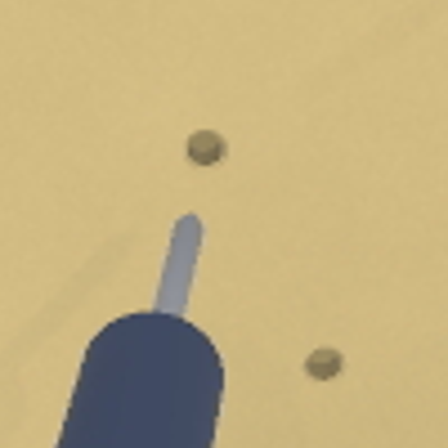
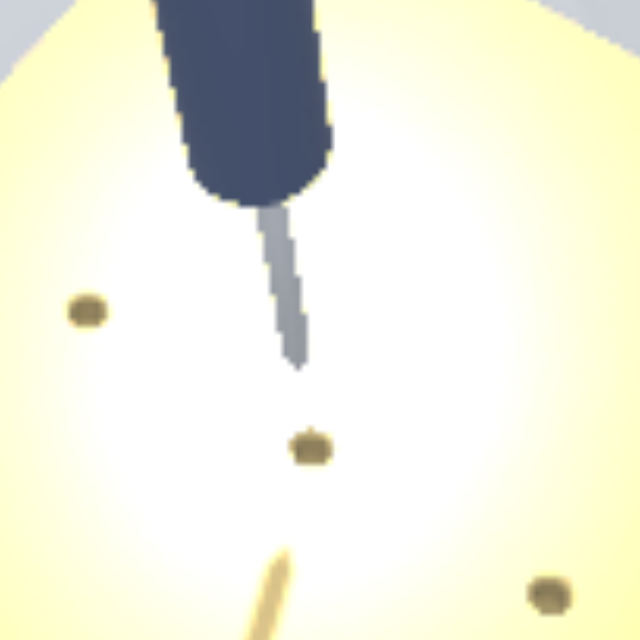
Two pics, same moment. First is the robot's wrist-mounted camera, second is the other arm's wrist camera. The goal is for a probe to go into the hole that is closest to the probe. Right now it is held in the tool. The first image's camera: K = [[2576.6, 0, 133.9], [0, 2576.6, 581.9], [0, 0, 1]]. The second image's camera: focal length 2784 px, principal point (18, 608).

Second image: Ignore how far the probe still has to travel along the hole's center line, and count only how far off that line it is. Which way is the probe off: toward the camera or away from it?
Toward the camera, 0.8 mm.
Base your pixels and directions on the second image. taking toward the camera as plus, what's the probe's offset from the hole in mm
+0.8 mm
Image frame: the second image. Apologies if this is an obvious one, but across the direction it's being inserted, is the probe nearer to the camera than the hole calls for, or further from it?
nearer
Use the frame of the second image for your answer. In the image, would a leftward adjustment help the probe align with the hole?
No
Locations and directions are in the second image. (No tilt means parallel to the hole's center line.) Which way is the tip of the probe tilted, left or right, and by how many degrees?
Right, 7.2 degrees
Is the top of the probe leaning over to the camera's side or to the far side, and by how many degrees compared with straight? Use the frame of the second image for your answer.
To the camera's side, 2.5 degrees.
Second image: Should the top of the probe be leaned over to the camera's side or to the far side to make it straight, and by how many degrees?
To the far side, 2.5 degrees.
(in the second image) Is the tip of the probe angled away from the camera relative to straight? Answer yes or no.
yes
